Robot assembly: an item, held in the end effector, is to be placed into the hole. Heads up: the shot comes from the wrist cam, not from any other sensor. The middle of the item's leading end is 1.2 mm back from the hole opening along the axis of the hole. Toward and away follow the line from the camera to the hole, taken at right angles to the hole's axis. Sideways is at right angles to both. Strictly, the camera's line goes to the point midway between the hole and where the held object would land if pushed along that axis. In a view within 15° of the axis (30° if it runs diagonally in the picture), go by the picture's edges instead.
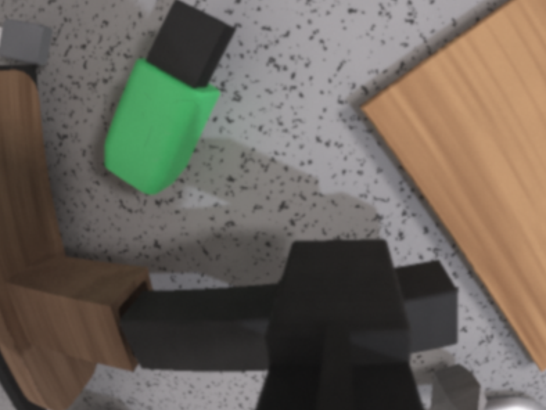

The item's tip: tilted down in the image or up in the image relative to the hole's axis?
Down

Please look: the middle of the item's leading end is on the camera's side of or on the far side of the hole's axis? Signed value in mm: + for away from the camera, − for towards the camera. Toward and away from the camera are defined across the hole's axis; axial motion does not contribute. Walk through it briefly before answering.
Tip at [142, 329], hole at [139, 318]
Gap along the axis ≈ 1.2 mm
Pushed straight in, it lands at [138, 328]
Its miss has a component of 0.7 px towards the camera
Scale that way ≈ 1.97 px/mm
Offset = 0.7 / 1.97 = 0.4 mm
Answer: -0.4

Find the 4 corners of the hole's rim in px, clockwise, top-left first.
[145, 278], [158, 325], [134, 359], [117, 309]

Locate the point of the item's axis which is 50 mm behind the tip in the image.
[344, 318]
